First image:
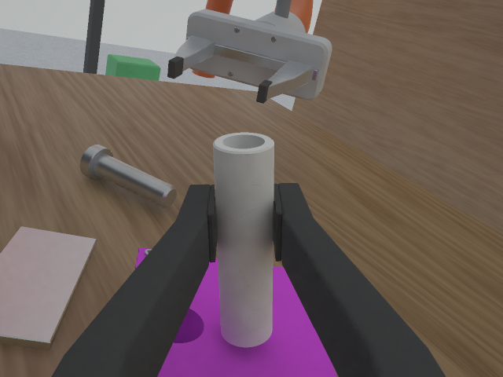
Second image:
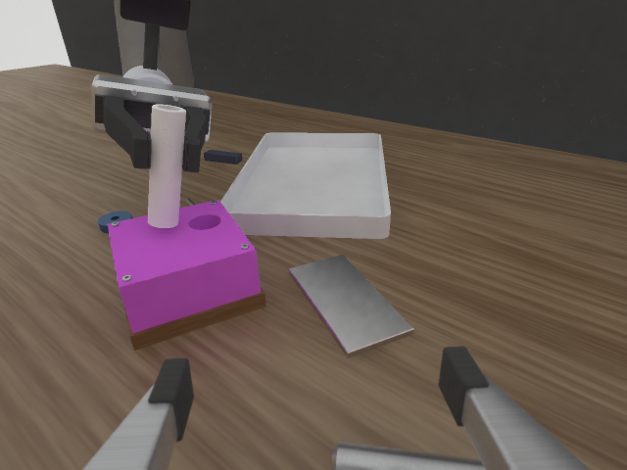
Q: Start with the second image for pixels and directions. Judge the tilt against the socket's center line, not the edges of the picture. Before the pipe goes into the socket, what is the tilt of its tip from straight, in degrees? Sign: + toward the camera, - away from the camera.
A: +1.9°

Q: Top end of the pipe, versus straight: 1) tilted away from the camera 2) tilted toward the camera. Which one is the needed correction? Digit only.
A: 2

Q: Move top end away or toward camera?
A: toward

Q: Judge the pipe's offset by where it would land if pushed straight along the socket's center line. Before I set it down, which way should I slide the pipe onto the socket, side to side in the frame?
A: Right

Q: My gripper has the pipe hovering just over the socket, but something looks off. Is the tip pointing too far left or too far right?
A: Too far left.

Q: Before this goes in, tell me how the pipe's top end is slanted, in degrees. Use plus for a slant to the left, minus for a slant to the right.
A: -13.7°
